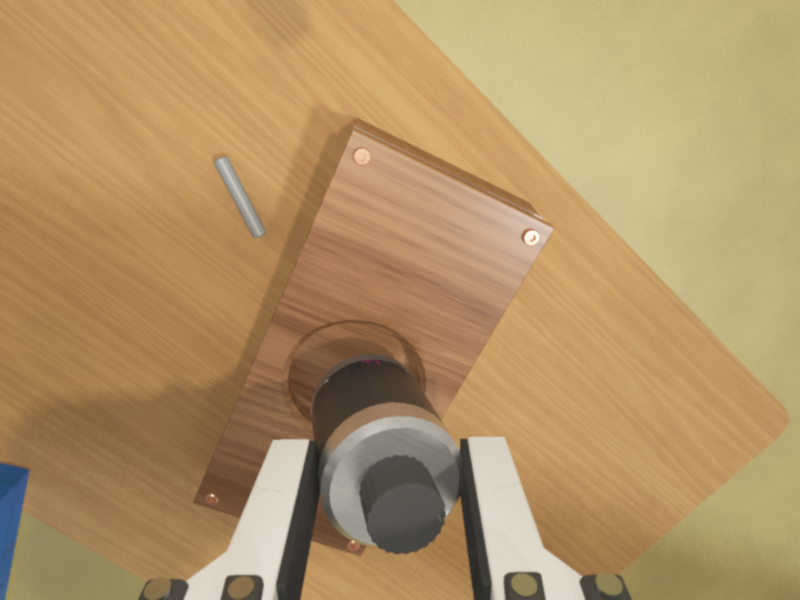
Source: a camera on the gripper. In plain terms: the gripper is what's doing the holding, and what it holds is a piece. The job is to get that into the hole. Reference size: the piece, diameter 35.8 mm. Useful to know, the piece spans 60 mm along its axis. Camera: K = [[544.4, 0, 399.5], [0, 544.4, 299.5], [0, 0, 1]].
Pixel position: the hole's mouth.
(354, 385)

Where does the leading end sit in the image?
(366, 403)

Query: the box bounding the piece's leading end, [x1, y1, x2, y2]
[317, 357, 413, 448]

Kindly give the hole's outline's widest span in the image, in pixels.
133

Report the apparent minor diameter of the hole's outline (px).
115

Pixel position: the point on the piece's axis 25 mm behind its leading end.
(379, 441)

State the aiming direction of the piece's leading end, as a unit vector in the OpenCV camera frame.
[-0.21, -0.24, 0.95]

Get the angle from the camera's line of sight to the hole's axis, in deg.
31

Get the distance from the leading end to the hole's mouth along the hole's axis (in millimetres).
6.6

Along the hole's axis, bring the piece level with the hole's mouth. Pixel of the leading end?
(366, 393)

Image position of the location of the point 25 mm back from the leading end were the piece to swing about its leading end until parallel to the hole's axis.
(364, 452)

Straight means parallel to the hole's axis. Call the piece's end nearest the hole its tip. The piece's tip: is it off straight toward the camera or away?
Away, by 9°.

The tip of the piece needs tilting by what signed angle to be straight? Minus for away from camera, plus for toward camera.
+9°

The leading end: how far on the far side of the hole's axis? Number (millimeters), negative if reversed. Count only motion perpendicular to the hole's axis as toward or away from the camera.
2.6

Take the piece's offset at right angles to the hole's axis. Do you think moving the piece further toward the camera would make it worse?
No

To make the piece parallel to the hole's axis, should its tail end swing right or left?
Left

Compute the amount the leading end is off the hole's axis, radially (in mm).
5.0
